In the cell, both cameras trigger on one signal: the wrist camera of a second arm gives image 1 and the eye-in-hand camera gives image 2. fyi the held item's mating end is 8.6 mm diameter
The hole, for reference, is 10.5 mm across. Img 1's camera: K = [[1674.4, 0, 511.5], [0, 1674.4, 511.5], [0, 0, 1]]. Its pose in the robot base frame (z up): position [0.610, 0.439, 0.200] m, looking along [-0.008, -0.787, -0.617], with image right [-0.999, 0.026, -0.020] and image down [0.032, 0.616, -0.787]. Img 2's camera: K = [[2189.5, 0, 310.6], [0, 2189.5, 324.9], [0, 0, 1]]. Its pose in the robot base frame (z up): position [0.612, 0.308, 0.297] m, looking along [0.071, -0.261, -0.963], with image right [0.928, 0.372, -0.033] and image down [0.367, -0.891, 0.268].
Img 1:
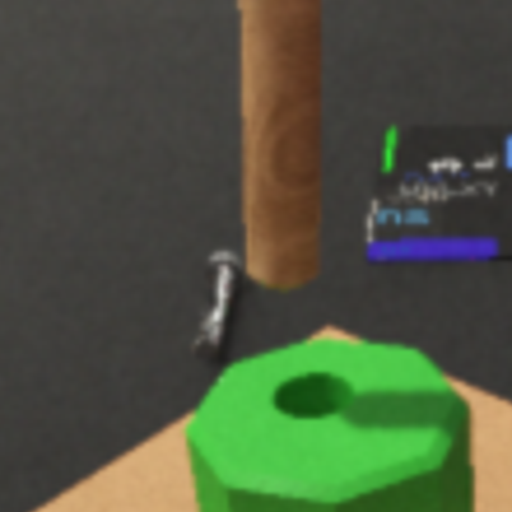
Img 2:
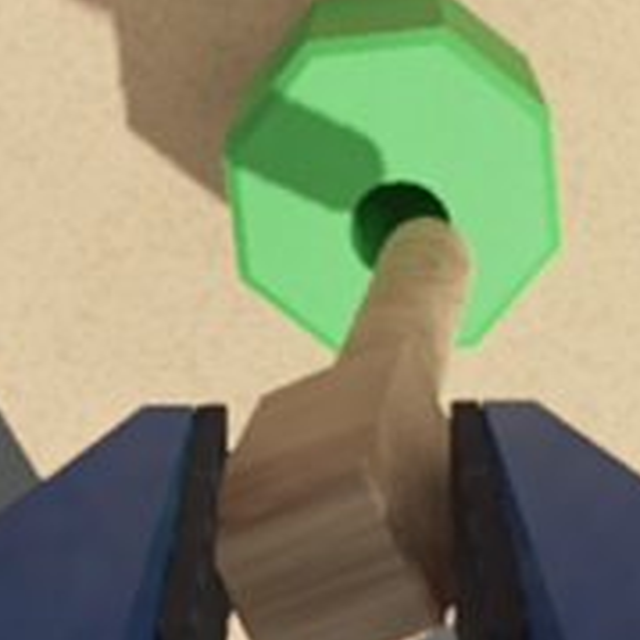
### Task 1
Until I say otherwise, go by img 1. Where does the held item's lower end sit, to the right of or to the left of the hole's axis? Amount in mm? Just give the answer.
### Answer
left, 2 mm
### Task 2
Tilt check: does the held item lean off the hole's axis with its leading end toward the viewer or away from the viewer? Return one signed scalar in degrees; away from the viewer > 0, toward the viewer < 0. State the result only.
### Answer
-1.4
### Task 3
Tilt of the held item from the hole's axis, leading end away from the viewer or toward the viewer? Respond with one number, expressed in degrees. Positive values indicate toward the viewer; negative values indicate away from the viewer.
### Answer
1.4
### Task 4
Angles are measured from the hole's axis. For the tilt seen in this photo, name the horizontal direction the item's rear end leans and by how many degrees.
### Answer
Right, 5.6°
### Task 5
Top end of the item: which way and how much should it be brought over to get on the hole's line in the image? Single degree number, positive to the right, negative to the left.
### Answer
-5.6°
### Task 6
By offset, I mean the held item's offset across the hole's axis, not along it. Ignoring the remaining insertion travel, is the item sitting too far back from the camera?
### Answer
No.
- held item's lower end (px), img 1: (283, 277)
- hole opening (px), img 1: (313, 395)
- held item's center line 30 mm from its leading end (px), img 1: (281, 30)
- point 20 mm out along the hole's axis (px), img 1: (297, 256)
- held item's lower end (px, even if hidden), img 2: (428, 260)
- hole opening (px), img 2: (400, 230)
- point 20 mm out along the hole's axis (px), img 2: (402, 279)
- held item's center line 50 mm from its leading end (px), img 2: (370, 427)
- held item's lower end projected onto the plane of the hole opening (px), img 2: (425, 216)
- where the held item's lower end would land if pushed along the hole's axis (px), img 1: (298, 406)
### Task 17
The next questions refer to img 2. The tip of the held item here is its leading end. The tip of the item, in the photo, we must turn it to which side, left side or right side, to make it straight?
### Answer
left
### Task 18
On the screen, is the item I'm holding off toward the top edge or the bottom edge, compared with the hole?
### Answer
top
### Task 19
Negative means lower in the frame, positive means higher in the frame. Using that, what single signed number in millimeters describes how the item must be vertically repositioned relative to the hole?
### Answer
-1 mm
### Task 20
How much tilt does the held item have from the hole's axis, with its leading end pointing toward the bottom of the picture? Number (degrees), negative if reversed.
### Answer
0.1
